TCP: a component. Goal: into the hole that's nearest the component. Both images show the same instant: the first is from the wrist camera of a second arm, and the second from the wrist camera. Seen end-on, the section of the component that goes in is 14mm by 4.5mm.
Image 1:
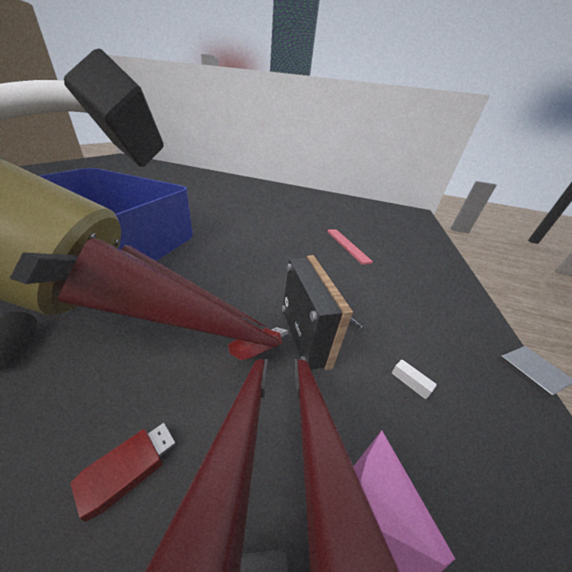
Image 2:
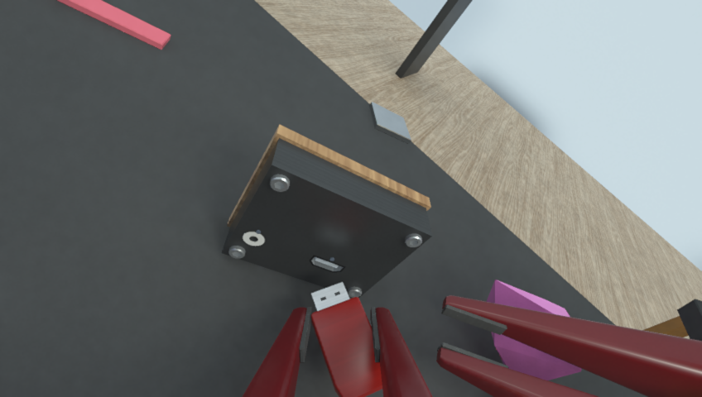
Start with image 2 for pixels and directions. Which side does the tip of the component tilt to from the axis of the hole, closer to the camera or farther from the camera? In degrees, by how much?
6 degrees closer
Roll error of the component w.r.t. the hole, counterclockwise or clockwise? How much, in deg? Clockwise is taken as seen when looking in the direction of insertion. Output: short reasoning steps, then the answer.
Across its tip, its midline runs from [311, 295] to [342, 284]
Matched to the hole, that would run from [313, 290] to [340, 288]
So it's rolled about 31° counterclockwise
Final answer: 31 degrees counterclockwise
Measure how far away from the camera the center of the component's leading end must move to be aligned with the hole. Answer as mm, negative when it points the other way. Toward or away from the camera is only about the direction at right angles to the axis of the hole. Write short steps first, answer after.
Image 2: tip at [327, 289], hole at [326, 265]
Image 1: tip at [282, 331], hole at [297, 329]
Let g be the gap along the axis, d the offset away from image 2's camera, and s the offset to the right in image 2
s ≈ 1.0 mm
In image 2 it looks 10.2 mm out along the axis: 0.81 g + 0.59 d = 10.2
In image 1 it looks 0.1 mm across the axis (down is positive): 0.93 d + 0.37 s = 0.1
Solving: g = 12.8 mm, d = -0.3 mm
Final answer: 0.3
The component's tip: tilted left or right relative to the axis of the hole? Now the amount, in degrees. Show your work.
Tip at [327, 289]
30 mm back along its center line: [354, 358]
If it were straight, that would be at [322, 361]
The difference has a component of 31.9 px right
At about 2.7 px/mm, that's 31.9 / 2.7 = 11.8 mm
Its rear end leans asin(11.8 / 30) = 23° that way, so its tip points left
Final answer: 23 degrees left
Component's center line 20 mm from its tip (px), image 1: [261, 340]
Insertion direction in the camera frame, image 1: [0.96, -0.07, 0.27]
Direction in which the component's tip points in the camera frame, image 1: [0.77, -0.22, 0.60]
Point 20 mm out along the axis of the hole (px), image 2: [323, 305]
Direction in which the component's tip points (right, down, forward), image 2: [-0.37, -0.73, 0.58]
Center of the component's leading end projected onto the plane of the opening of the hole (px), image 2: [328, 264]
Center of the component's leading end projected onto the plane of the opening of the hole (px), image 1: [298, 329]
